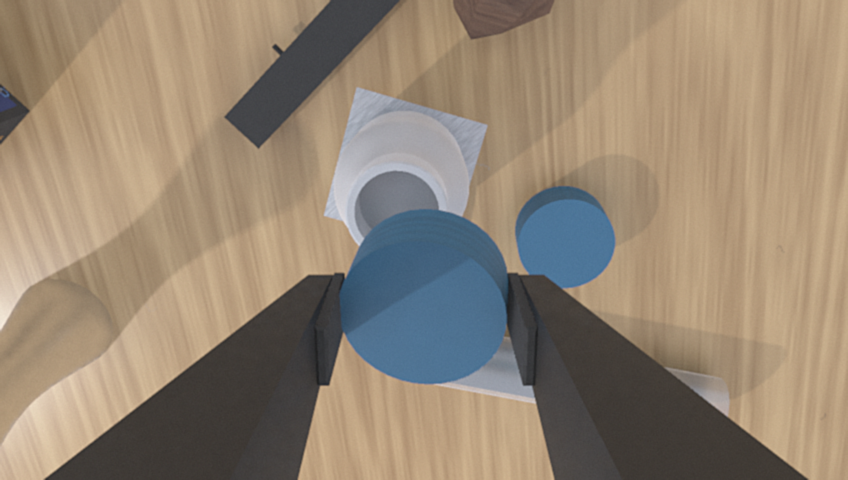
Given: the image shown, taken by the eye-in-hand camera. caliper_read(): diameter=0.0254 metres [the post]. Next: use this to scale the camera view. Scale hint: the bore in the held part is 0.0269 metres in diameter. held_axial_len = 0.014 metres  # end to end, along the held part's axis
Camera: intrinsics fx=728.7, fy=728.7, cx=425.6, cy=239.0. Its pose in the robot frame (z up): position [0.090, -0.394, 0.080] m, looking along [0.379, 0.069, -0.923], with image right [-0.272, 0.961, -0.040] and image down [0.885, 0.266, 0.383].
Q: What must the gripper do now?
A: Swing the held part's back end 7° right and 13° up in the image, pivoting on its leading end. Move the held part 0.80 cm left and 0.62 cm up in the image. Then slide it straight on.
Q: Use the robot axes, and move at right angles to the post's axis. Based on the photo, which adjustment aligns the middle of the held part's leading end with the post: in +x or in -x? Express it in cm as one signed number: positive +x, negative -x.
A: -0.38
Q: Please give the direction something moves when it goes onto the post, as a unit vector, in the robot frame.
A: [0.15, 0.00, -0.99]
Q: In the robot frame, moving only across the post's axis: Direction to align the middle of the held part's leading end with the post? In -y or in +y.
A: -y
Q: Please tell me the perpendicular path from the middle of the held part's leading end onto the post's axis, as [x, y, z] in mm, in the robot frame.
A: [-3.8, -9.4, -0.6]
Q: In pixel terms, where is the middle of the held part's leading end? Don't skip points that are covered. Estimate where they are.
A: [430, 278]
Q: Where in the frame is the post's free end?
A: [396, 212]
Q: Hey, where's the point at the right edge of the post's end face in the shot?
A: [446, 212]
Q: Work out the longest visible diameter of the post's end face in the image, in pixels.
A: 100
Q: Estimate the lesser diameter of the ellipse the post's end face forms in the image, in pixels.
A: 97
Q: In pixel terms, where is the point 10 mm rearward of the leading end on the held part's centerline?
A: [423, 305]
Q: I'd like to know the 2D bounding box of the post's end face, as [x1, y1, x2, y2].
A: [347, 163, 446, 260]
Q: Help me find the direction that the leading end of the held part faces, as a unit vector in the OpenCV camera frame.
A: [0.12, -0.46, 0.88]
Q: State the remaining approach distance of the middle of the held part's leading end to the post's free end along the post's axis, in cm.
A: Hard to tell when looking along the axis: about 1.70 to 3.60 cm. A side view would settle it.
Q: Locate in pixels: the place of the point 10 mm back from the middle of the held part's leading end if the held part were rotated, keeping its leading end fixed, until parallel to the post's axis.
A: [430, 294]
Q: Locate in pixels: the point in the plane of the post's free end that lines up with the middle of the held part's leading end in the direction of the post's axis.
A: [429, 237]
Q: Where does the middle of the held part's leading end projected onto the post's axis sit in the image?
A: [390, 249]
